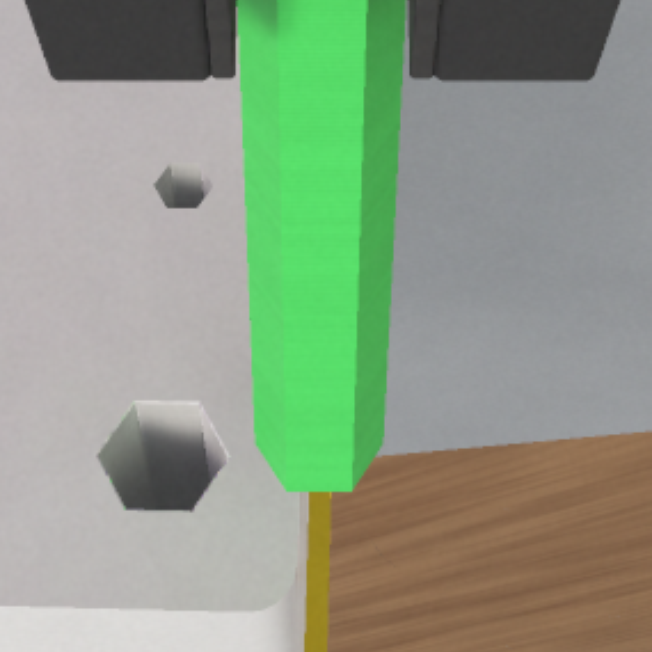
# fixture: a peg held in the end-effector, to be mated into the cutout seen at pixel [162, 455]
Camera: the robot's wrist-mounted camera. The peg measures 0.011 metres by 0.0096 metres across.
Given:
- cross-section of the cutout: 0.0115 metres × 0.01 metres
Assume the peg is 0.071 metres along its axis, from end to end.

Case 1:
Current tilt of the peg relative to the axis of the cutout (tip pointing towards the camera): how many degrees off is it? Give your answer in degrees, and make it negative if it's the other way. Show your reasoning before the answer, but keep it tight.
If it were straight, the peg would be seen about 22° from end-on
It's seen about 34° from end-on
Its rear end leans 34 - 22 = 12° further from the camera, so its tip points nearer to the camera
Answer: 12

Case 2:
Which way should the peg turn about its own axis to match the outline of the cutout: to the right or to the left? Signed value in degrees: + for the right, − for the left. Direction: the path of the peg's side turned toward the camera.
-1

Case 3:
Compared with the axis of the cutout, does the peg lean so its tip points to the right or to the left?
left

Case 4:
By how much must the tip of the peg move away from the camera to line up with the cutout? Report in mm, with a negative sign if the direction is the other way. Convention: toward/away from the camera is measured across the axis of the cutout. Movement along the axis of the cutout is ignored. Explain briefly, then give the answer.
Tip at (319, 448), cutout at (162, 455)
Gap along the axis ≈ 3.9 mm
Pushed straight in, it lands at (319, 464)
Its miss has a component of 27.4 px nearer to the camera
Scale that way ≈ 10.68 px/mm
Offset = 27.4 / 10.68 = 2.6 mm
Answer: 2.6

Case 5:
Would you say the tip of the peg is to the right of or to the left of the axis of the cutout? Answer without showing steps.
right

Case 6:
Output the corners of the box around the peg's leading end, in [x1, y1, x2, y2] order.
[268, 409, 370, 488]

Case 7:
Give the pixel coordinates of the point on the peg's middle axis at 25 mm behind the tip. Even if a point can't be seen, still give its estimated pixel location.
(320, 263)

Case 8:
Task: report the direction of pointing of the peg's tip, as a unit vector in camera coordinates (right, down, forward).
[0.00, 0.68, 0.73]

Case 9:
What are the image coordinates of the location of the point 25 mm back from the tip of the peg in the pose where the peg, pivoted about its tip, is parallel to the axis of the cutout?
(318, 320)

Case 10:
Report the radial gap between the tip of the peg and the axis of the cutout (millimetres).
13.8
